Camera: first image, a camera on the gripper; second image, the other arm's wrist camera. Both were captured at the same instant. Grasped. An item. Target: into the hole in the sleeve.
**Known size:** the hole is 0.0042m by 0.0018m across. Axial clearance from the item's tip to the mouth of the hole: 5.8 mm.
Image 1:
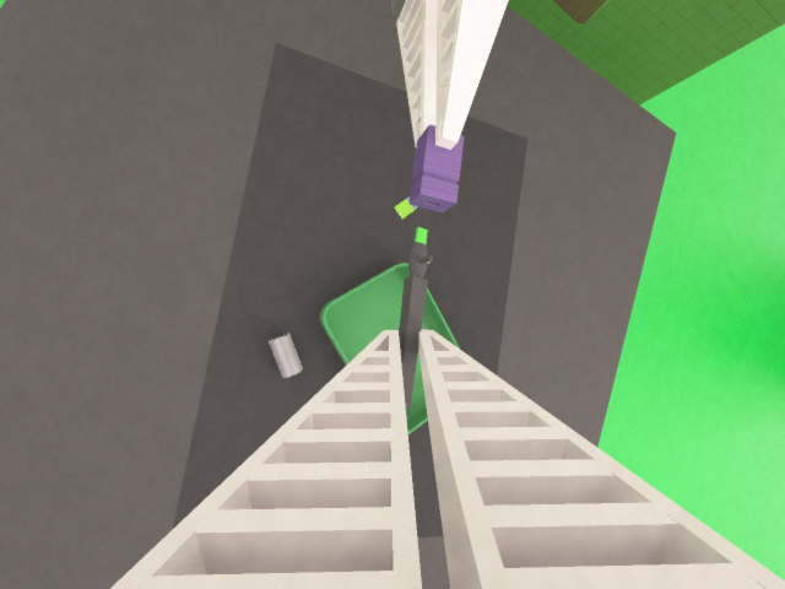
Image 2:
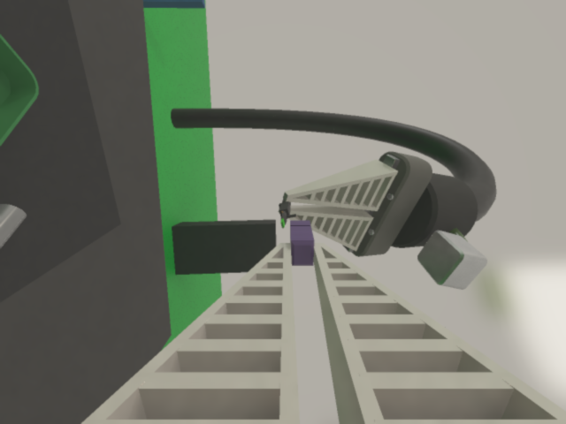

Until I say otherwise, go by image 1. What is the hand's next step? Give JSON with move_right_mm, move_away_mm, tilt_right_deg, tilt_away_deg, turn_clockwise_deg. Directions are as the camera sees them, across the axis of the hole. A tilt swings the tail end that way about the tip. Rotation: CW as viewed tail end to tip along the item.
{"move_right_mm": 2.3, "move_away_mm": -8.7, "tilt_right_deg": 0, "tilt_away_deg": 4, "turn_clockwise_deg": -13}

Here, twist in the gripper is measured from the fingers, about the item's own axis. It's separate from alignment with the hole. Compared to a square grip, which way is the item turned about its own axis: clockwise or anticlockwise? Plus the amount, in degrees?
Hard to tell from this view: probably between 41 degrees clockwise and 7 degrees clockwise. A closer look or another angle would help.

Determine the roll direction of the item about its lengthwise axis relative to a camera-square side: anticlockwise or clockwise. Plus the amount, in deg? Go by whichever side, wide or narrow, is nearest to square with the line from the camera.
Can't tell exactly from this view: probably between 54 degrees clockwise and 0 degrees. I'd look again from closer, or from another side.
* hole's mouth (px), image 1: [432, 203]
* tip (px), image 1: [422, 229]
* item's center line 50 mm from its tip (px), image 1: [404, 377]
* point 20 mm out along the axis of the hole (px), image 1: [424, 264]
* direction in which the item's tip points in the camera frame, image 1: [0.13, -0.97, 0.19]
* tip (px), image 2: [282, 225]
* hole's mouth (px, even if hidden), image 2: [299, 231]
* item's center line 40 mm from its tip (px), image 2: [286, 203]
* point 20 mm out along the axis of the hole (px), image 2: [297, 217]
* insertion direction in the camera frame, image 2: [0.00, 0.34, -0.94]
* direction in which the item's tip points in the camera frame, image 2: [-0.06, 0.32, -0.95]
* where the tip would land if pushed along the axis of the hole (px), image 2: [282, 229]
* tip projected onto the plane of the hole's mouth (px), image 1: [424, 212]

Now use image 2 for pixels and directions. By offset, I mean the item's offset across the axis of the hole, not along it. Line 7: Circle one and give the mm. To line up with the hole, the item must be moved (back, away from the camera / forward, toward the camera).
Back, away from the camera, 1.4 mm

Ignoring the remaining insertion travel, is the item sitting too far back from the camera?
No.

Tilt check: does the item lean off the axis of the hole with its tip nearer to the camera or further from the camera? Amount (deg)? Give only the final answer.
nearer, 1 degree

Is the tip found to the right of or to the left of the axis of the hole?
left
